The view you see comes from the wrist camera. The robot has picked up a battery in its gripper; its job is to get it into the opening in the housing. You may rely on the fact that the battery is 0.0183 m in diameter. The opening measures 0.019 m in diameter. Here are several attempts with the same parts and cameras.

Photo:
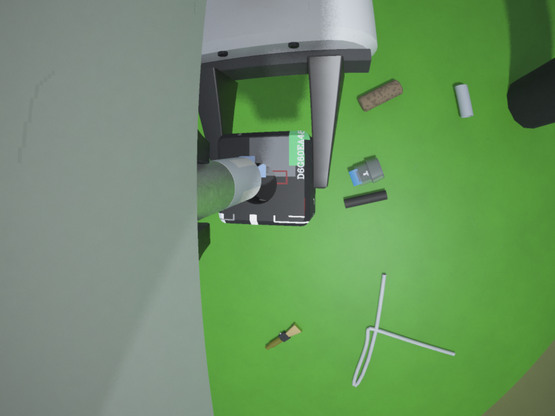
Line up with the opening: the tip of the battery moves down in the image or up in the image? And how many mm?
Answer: down, 2.9 mm

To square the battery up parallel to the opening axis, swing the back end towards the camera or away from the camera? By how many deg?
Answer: towards, 7 degrees

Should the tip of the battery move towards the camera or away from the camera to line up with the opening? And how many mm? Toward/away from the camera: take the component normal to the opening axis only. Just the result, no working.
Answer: towards, 2.5 mm

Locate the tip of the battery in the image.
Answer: x=241, y=178

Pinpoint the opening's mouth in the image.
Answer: x=256, y=183

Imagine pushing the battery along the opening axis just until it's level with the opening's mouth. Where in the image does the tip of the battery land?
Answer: x=250, y=177

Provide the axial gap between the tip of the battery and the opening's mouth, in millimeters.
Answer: 11.6 mm

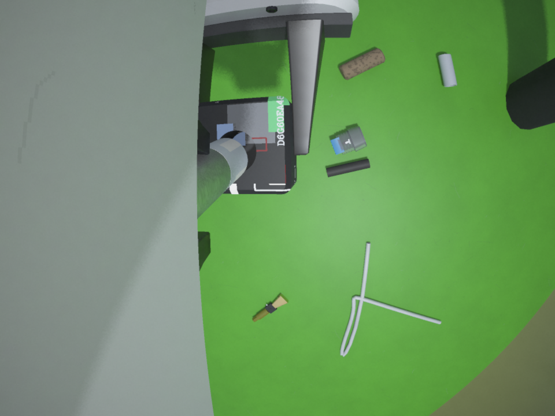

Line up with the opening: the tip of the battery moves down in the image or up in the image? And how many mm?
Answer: up, 2.5 mm

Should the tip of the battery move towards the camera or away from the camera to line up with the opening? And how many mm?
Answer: towards, 2.1 mm

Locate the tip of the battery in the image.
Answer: x=227, y=159

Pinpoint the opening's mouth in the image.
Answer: x=235, y=151

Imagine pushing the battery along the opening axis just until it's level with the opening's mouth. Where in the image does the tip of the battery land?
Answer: x=232, y=158

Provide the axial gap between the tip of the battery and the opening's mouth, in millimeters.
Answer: 6.6 mm

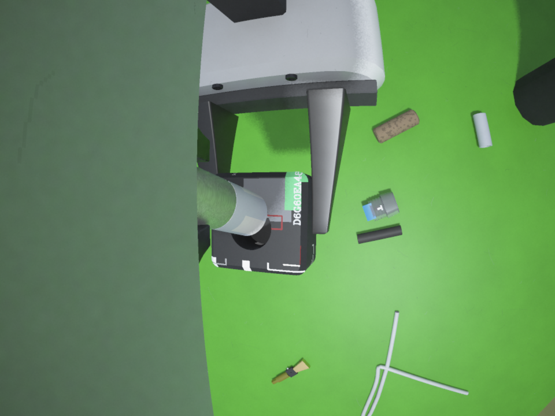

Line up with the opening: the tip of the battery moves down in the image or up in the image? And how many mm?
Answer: down, 6.0 mm

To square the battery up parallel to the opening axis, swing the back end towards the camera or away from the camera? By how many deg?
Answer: towards, 6 degrees

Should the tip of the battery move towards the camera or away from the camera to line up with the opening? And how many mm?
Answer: away, 1.2 mm

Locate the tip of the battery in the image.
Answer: x=248, y=213

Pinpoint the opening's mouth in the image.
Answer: x=250, y=228

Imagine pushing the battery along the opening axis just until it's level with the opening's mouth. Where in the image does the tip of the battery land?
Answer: x=250, y=213

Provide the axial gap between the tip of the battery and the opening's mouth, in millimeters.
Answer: 2.2 mm

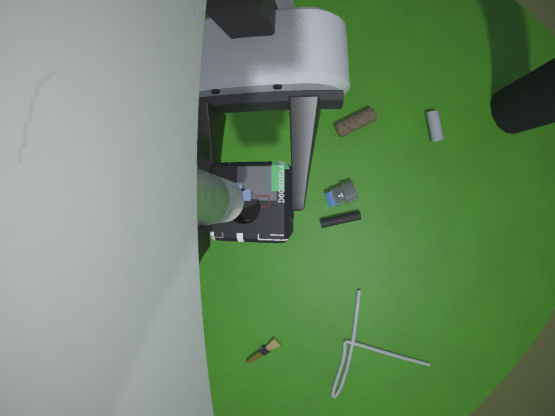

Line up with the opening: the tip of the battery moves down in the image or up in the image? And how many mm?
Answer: down, 3.9 mm

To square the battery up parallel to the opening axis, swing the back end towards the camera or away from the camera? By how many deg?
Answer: away, 4 degrees

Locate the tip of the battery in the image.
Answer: x=223, y=200

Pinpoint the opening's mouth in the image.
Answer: x=243, y=206

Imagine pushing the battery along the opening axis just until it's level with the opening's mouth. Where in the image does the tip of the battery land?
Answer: x=242, y=198

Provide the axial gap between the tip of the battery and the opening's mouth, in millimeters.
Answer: 30.3 mm
